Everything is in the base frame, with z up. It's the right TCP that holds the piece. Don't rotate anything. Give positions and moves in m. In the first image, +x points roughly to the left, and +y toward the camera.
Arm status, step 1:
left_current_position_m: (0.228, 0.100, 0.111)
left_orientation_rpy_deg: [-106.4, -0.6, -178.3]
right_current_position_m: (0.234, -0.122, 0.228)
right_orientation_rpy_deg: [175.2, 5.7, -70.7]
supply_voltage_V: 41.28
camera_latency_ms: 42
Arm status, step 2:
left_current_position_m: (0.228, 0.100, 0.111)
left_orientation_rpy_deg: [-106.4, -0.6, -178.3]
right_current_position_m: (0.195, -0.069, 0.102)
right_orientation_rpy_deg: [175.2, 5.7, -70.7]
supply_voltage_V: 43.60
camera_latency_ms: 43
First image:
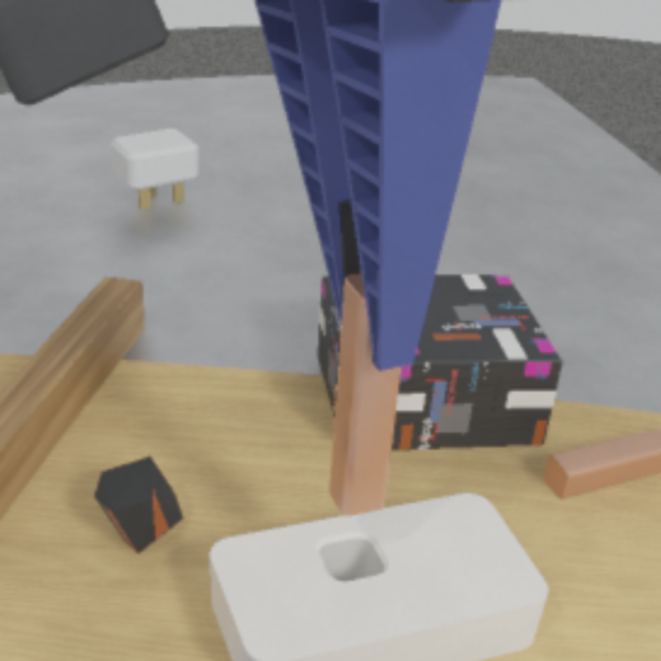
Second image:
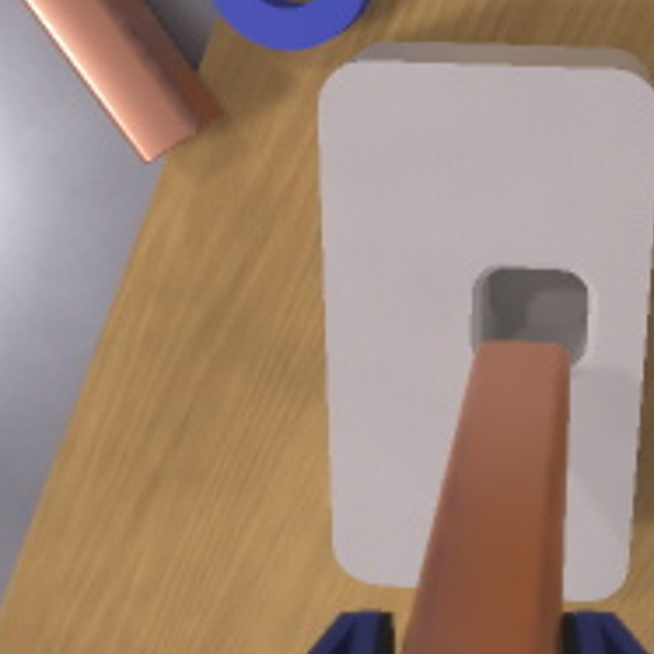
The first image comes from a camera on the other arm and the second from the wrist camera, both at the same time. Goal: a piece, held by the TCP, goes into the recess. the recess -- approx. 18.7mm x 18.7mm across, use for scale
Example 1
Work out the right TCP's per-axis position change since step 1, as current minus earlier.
(-0.039, 0.053, -0.126)
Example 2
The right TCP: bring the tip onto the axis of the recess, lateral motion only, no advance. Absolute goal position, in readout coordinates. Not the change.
(0.194, -0.070, 0.102)
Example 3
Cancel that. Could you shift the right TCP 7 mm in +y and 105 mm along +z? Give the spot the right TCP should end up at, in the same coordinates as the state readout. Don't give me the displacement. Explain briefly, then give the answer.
Now at (0.195, -0.069, 0.102)
Move by (0.000, 0.007, 0.105)
x: 0.195 + 0.000 = 0.195
y: -0.069 + 0.007 = -0.062
z: 0.102 + 0.105 = 0.207
Final answer: (0.195, -0.062, 0.207)
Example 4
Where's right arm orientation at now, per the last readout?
[175.2, 5.7, -70.7]
